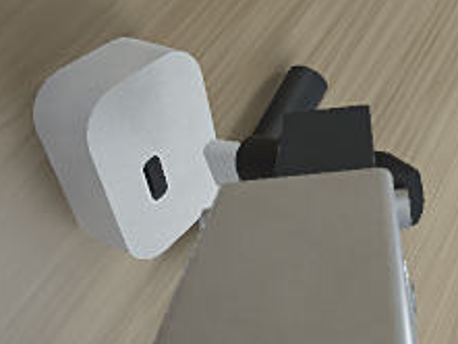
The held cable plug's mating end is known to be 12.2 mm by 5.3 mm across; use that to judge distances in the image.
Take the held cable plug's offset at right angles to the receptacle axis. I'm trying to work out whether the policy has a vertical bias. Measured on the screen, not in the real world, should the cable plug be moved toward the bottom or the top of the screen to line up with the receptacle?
Bottom

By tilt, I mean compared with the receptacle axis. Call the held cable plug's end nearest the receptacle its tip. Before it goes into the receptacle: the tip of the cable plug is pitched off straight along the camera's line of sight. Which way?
Away from the lens

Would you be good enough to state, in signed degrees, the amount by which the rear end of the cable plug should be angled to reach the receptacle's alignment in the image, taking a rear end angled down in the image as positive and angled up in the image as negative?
+7°

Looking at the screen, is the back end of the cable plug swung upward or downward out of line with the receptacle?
upward
